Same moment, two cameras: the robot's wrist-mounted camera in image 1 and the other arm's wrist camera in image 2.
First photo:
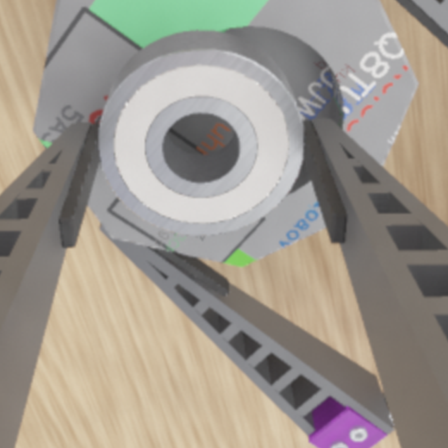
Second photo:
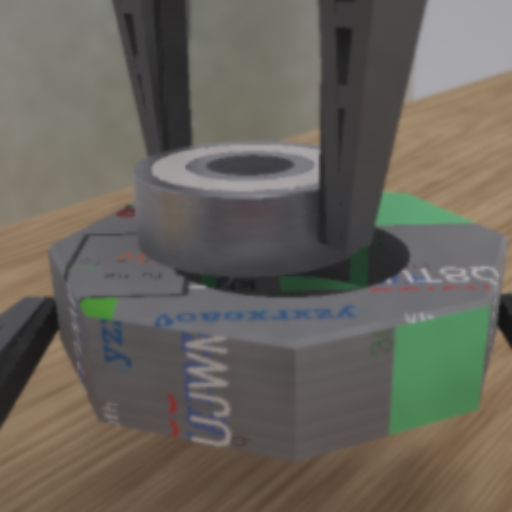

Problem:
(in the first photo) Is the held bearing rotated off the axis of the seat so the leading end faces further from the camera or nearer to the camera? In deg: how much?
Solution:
0 degrees
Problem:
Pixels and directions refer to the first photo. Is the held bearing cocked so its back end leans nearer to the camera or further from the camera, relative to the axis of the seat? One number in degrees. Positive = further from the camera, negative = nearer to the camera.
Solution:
0
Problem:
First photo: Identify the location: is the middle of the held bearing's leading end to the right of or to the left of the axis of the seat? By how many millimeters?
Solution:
10 mm left
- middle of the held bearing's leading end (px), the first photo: (200, 122)
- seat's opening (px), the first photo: (246, 120)
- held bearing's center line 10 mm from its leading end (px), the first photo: (201, 140)
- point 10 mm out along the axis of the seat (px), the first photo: (249, 139)
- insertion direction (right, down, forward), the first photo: [0.01, -0.42, 0.91]
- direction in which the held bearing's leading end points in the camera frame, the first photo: [0.01, -0.42, 0.91]
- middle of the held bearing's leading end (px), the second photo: (251, 236)
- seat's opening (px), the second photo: (288, 250)
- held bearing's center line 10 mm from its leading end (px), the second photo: (250, 185)
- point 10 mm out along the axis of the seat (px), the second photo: (288, 197)
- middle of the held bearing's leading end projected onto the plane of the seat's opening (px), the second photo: (251, 237)
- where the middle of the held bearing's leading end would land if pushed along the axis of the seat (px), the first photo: (200, 122)
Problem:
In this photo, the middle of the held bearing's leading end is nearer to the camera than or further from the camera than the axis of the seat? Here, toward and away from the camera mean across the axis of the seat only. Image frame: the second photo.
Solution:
further
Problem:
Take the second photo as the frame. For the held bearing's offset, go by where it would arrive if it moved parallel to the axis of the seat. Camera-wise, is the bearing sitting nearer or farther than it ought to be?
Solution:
farther
